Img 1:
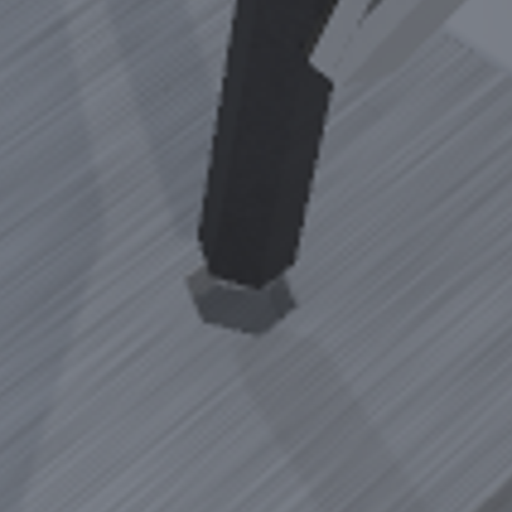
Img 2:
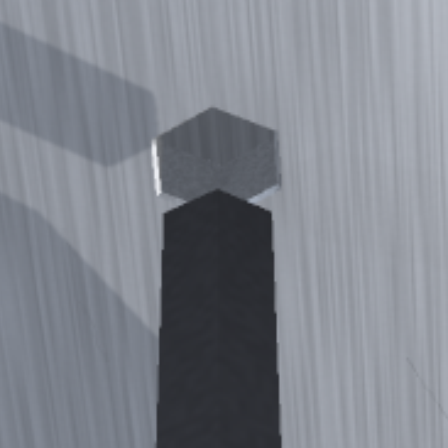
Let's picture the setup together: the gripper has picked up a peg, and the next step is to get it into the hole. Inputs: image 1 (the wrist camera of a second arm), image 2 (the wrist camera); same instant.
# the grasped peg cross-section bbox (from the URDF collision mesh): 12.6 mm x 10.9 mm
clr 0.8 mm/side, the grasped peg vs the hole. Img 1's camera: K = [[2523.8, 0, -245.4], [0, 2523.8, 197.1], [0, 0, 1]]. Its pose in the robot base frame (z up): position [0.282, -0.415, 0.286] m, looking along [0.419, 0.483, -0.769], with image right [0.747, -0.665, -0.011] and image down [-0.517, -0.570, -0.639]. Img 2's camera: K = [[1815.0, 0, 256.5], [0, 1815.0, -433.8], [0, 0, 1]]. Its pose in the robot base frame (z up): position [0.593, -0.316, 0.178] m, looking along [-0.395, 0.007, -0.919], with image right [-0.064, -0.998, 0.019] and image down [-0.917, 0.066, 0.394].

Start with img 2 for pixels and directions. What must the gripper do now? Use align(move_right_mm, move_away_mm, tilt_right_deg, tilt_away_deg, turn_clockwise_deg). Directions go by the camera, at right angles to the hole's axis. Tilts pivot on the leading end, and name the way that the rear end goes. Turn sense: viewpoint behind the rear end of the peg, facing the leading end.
align(-0.1, -1.1, 0, -2, -4)
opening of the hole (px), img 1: x=241, y=289
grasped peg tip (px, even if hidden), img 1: x=245, y=253
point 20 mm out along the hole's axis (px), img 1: x=263, y=190
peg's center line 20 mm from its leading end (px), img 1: x=264, y=154
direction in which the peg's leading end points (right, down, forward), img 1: [0.04, 0.62, 0.79]
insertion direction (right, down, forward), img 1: [0.01, 0.64, 0.77]
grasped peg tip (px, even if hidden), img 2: x=217, y=230
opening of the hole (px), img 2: x=216, y=164
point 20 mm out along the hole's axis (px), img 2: x=216, y=310
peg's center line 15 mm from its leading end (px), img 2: x=218, y=351
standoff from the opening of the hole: 8.4 mm
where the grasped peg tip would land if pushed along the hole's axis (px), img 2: x=217, y=172
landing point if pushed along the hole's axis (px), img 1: x=236, y=294
